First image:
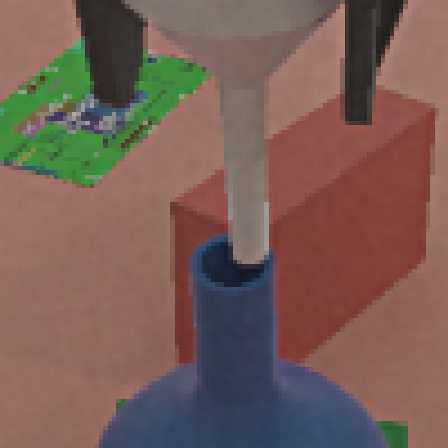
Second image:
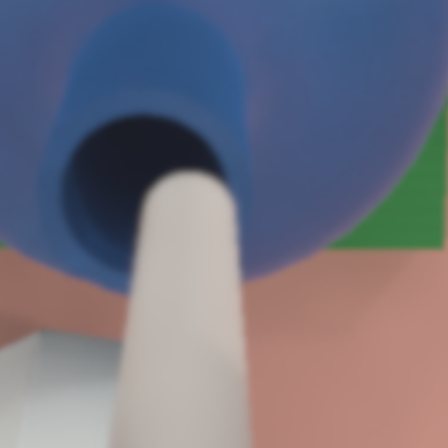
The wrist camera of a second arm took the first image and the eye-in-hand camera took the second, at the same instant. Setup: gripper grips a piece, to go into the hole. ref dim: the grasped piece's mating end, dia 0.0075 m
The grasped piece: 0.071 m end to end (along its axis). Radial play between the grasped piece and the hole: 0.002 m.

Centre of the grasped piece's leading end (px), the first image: (250, 251)
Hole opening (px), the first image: (232, 262)
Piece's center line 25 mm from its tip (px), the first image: (245, 143)
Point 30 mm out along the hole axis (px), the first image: (228, 124)
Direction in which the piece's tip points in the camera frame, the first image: [0.00, 0.69, 0.73]
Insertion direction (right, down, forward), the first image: [-0.01, 0.74, 0.67]
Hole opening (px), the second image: (144, 195)
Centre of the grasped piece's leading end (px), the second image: (189, 215)
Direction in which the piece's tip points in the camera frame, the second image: [0.02, -0.32, 0.95]
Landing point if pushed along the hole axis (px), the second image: (189, 199)
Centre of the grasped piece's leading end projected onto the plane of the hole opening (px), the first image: (250, 265)
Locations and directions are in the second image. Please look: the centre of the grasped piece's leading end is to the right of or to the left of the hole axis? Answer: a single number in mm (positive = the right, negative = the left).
+3.1
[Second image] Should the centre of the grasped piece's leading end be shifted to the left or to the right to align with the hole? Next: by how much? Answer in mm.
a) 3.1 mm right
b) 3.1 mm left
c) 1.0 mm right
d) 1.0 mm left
b
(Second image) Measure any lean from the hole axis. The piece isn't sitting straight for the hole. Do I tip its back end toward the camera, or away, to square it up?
Toward
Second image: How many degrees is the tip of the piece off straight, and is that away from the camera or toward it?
4°, toward the camera
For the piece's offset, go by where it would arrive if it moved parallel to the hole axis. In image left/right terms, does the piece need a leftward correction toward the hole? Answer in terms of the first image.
Yes
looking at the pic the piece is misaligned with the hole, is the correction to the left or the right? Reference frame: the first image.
to the left
